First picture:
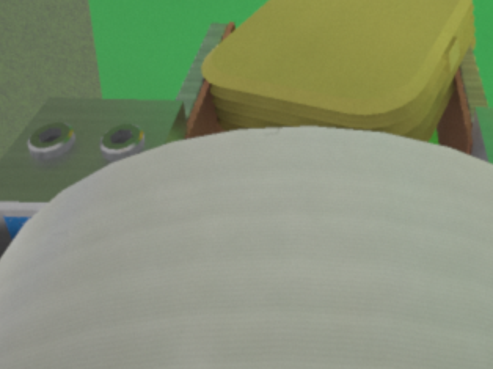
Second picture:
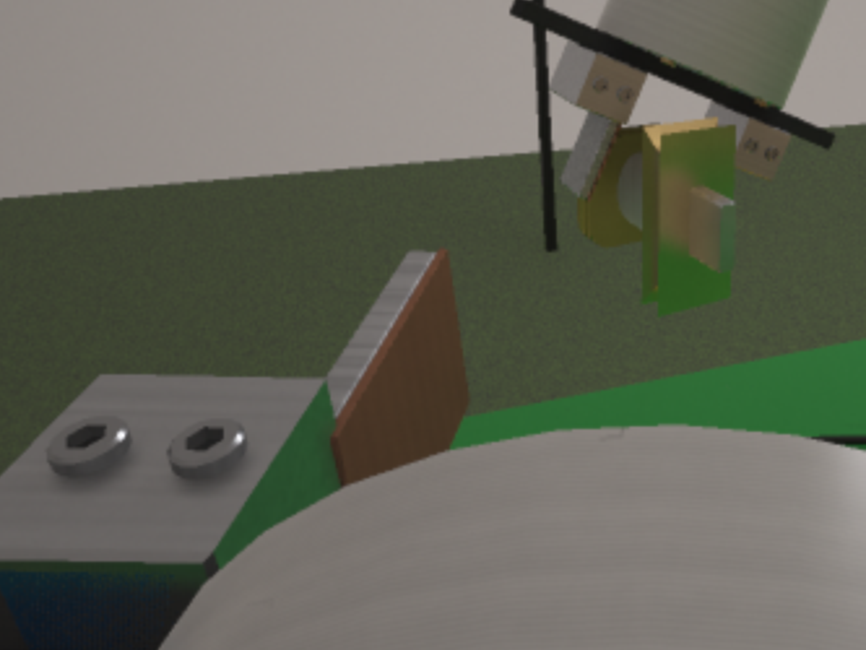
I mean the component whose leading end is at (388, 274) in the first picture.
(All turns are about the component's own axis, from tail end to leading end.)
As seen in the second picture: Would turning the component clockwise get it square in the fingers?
Yes
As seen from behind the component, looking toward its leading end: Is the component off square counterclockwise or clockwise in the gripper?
Clockwise
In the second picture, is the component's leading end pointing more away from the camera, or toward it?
Toward
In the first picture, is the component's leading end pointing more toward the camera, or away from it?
Away
